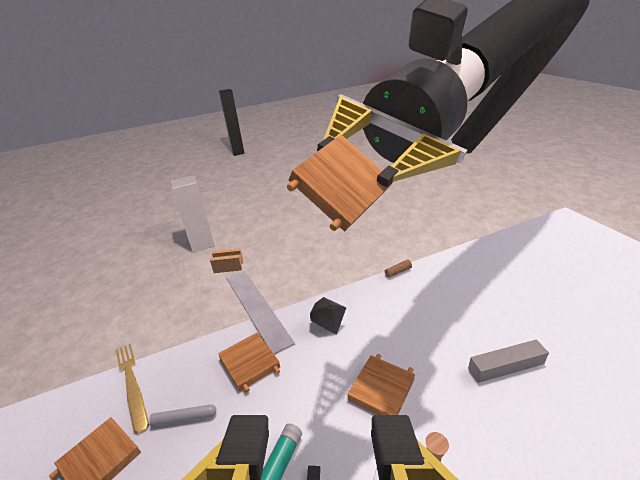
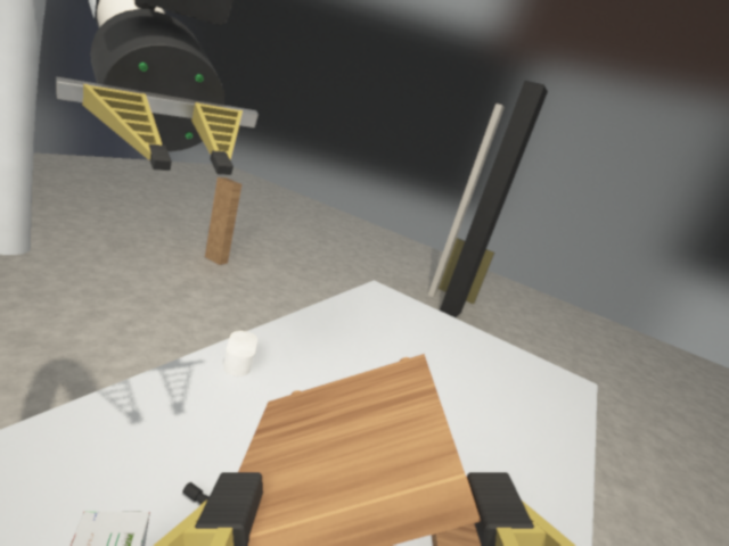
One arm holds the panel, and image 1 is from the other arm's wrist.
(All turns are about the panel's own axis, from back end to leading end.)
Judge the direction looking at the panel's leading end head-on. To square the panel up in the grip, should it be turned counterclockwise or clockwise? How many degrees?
counterclockwise, 18.4°
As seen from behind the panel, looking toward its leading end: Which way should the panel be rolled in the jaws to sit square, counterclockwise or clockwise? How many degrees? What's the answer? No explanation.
clockwise, 18.4°
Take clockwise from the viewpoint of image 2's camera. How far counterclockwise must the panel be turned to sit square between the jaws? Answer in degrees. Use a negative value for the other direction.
-18.4
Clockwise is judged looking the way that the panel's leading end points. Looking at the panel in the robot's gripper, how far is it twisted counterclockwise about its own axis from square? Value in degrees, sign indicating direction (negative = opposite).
+18.4
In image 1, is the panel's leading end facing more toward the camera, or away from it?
toward
